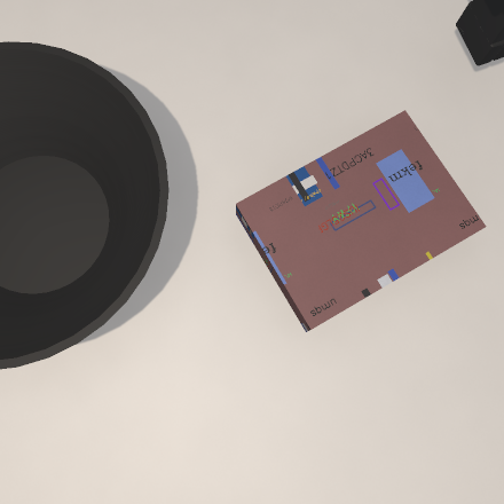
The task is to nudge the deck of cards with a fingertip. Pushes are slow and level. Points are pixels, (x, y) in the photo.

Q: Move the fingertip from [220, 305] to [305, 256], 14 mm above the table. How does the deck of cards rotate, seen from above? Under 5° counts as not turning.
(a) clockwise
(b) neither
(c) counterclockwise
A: b
